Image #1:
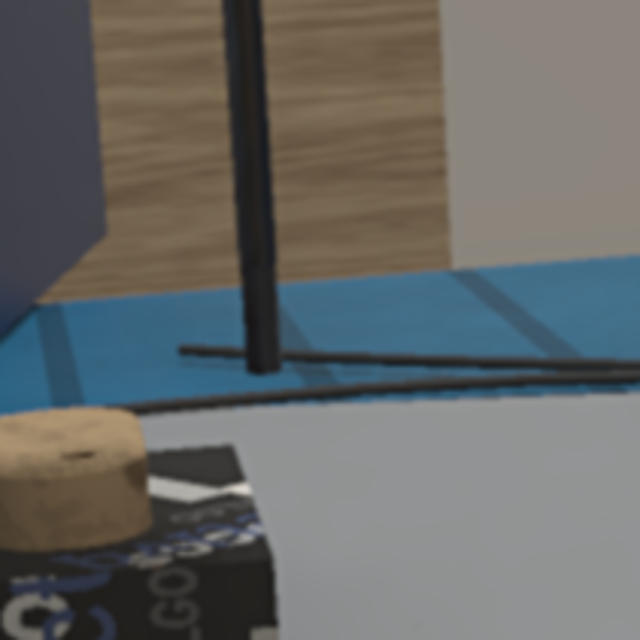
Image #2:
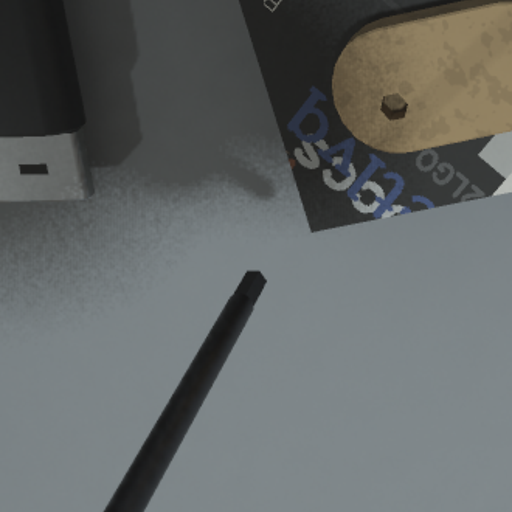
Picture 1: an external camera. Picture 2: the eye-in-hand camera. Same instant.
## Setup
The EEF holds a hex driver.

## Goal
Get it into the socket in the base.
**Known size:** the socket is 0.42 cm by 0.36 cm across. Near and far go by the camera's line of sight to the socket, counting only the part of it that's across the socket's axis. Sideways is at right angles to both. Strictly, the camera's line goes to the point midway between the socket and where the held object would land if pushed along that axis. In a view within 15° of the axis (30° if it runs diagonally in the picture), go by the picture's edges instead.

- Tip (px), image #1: [264, 372]
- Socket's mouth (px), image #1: [78, 455]
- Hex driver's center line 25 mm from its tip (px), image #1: [247, 98]
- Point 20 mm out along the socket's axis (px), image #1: [62, 257]
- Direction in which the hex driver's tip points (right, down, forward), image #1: [0.07, 0.96, 0.26]
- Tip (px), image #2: [254, 280]
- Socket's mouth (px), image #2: [394, 107]
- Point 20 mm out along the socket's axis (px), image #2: [375, 145]
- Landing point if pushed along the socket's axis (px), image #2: [269, 254]
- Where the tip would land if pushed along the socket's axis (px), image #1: [272, 491]

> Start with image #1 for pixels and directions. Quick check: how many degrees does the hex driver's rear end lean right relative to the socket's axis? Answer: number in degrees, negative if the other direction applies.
0

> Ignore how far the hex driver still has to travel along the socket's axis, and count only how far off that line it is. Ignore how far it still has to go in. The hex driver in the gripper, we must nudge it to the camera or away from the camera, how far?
Away from the camera, 23.9 mm.

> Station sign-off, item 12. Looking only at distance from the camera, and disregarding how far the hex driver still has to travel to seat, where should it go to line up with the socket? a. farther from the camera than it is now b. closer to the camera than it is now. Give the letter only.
a

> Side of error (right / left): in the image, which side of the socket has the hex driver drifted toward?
Right

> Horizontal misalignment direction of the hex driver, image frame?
right

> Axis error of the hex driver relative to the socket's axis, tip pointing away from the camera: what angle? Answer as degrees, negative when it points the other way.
0

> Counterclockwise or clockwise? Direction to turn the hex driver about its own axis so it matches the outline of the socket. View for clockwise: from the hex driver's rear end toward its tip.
Counterclockwise
